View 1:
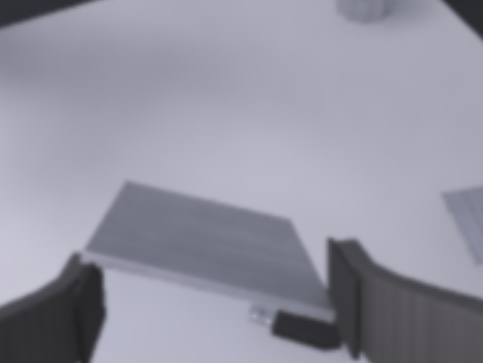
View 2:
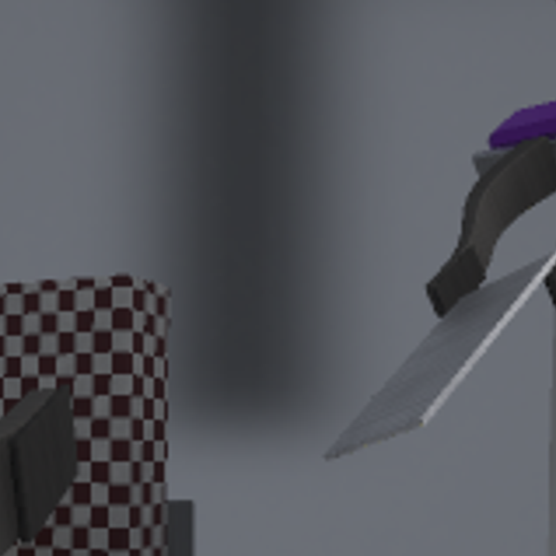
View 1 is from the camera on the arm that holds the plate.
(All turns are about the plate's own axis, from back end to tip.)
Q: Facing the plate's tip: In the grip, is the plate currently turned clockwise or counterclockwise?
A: Counterclockwise
